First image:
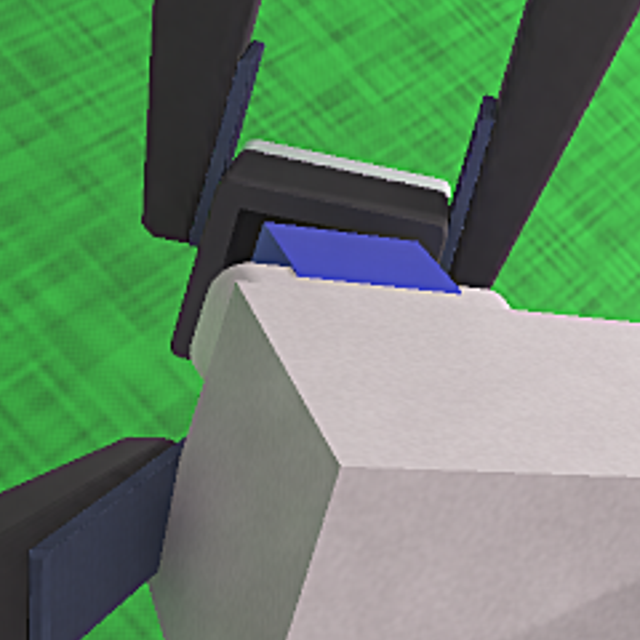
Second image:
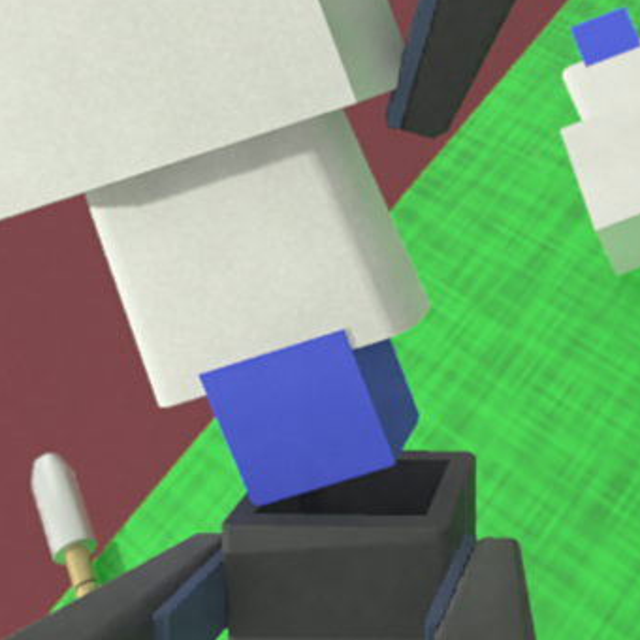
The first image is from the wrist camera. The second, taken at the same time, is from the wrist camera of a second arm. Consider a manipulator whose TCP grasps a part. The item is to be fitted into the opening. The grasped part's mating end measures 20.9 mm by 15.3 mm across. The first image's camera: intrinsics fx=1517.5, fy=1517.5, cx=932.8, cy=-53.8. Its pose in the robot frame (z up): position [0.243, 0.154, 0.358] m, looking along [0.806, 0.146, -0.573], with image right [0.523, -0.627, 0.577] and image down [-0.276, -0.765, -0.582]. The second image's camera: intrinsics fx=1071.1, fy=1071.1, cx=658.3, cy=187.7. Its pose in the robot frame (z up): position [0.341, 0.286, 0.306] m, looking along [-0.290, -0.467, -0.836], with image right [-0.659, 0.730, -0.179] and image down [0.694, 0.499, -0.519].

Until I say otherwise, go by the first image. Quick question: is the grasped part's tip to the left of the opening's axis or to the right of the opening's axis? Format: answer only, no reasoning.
right
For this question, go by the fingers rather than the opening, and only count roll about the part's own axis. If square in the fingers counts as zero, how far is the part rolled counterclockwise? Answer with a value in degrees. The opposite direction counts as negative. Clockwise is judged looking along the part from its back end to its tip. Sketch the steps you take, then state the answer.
Across its tip, its midline runs from (308, 333) to (340, 232)
Square in the fingers, that would run from (326, 332) to (321, 232)
So it's rolled about 19° clockwise
So: -19
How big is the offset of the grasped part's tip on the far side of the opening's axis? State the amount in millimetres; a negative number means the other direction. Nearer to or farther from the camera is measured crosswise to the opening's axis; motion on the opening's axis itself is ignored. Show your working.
The first image: tip at (324, 283), opening at (311, 289)
The second image: tip at (341, 462), opening at (357, 485)
Let g be the gap along the axis, d the offset away from the first image's camera, and s the offset to the right in the first image
s ≈ 1.3 mm
In the first image it looks -1.2 mm out along the axis: 0.31 g + 0.95 d - 0.01 s = -1.2
In the second image it looks 3.3 mm out along the axis: 0.9 g + 0.41 d + 0.13 s = 3.3
Solving: g = 4.8 mm, d = -2.8 mm
So: -2.8
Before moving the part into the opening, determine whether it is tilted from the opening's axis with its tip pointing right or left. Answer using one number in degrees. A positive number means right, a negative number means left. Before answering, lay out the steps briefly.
Tip at (324, 283)
50 mm back along its center line: (437, 446)
If it were straight, that would be at (279, 428)
The difference has a component of 158.9 px right
At about 9.72 px/mm, that's 158.9 / 9.72 = 16.3 mm
Its back end leans asin(16.3 / 50) = 19° that way, so its tip points left
So: -19
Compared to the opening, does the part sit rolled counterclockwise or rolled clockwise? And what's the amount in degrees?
clockwise, 1°
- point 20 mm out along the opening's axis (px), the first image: (295, 338)
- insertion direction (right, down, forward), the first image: [-0.29, -0.09, 0.95]
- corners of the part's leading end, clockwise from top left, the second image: (295, 460), (418, 422), (393, 465), (258, 505)
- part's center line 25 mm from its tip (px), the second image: (277, 302)
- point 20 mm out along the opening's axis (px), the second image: (353, 355)
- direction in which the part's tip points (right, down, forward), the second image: [0.31, 0.94, 0.17]
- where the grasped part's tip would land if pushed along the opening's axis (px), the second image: (342, 493)
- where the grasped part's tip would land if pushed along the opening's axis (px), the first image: (327, 272)
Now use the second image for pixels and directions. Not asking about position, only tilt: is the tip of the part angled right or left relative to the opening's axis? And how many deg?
right, 18°
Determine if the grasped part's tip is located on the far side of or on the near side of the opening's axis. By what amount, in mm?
near side, 2.2 mm
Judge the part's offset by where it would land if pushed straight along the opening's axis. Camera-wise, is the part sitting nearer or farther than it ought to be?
nearer
